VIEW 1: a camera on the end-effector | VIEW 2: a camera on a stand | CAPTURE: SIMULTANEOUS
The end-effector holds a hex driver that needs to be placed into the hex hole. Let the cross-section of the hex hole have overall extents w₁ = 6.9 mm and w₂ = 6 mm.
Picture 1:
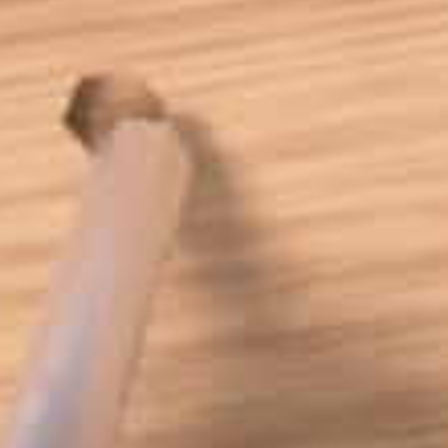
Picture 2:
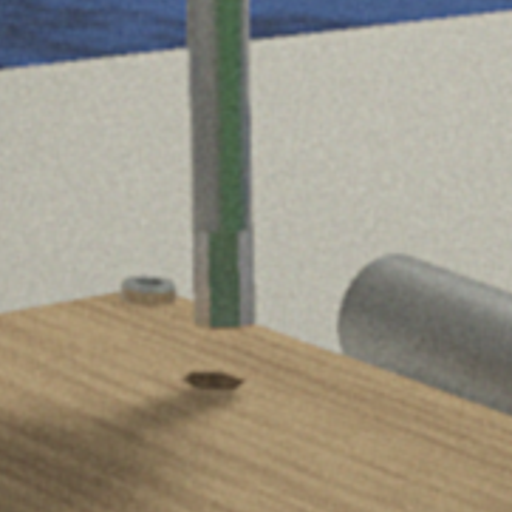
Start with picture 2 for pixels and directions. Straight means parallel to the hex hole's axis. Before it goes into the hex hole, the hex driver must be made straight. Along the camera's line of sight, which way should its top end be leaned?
Toward the camera
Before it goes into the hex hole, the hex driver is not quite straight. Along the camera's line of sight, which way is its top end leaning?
Away from the camera
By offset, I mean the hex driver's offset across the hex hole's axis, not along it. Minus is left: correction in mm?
-0.9 mm
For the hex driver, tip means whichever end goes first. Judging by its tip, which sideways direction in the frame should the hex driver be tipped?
Left
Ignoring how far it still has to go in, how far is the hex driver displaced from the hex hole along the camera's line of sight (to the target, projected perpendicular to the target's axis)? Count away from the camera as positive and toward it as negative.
-1.3 mm
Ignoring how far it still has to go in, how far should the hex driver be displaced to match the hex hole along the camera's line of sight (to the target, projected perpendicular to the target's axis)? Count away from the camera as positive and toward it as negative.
+1.3 mm
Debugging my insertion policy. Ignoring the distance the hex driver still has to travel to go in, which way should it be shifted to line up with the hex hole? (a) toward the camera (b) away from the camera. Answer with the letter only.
b
